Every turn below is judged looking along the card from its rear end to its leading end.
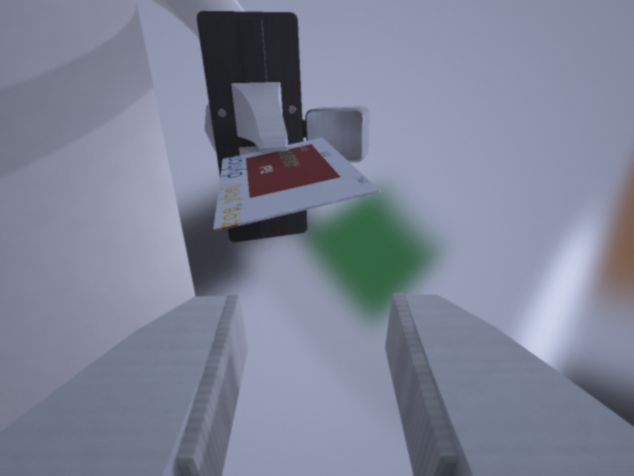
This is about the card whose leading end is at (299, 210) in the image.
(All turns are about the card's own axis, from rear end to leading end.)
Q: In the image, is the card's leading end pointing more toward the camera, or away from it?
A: Toward
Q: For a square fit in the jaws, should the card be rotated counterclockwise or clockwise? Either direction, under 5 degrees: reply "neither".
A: Counterclockwise
